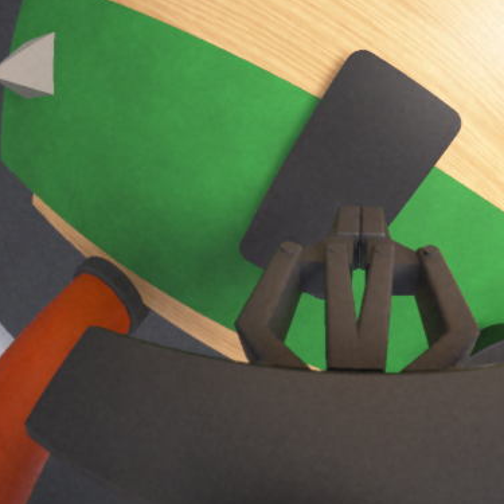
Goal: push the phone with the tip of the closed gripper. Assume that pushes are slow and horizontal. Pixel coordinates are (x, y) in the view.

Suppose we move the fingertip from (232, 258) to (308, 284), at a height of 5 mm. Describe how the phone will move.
It slides, and turns counterclockwise by about 25° (seen from above).
